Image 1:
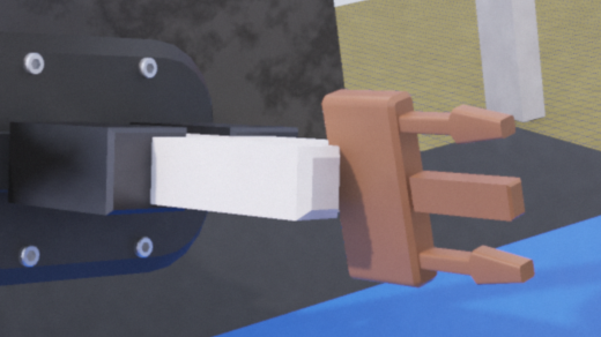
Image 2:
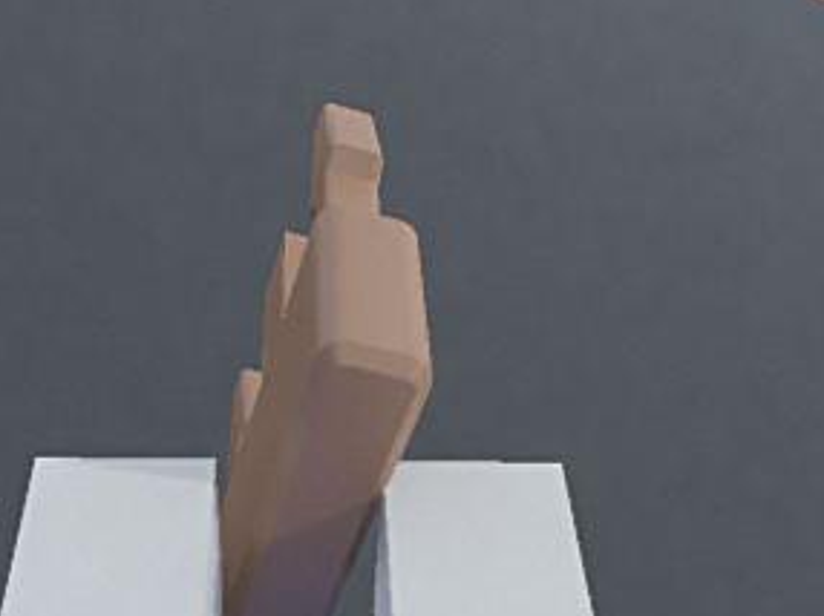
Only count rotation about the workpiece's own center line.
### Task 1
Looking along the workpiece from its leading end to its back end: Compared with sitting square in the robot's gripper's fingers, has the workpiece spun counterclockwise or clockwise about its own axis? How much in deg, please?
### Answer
Counterclockwise, 16°
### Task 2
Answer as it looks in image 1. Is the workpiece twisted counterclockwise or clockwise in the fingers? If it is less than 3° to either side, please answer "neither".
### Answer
Counterclockwise
